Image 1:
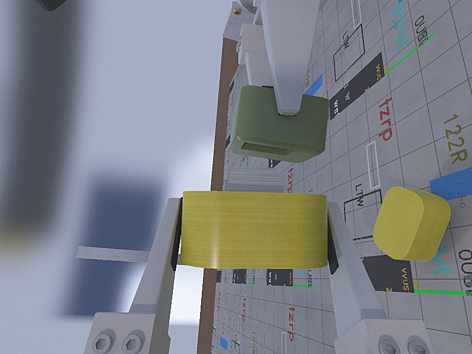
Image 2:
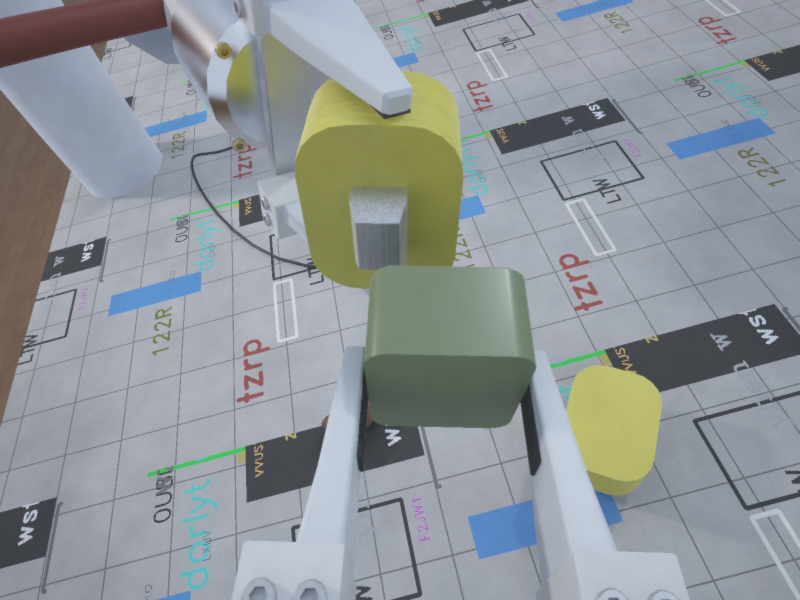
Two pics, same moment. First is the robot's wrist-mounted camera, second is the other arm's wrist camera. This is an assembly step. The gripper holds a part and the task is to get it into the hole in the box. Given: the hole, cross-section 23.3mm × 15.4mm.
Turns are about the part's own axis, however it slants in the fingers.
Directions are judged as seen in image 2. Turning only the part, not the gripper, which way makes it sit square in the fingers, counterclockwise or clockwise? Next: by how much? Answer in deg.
Clockwise, 6.0°
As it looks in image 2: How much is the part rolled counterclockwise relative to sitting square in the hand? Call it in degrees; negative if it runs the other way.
6.0
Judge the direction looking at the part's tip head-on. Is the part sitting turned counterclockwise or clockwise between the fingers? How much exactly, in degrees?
Counterclockwise, 6.0°
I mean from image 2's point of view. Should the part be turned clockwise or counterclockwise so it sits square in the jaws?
Clockwise
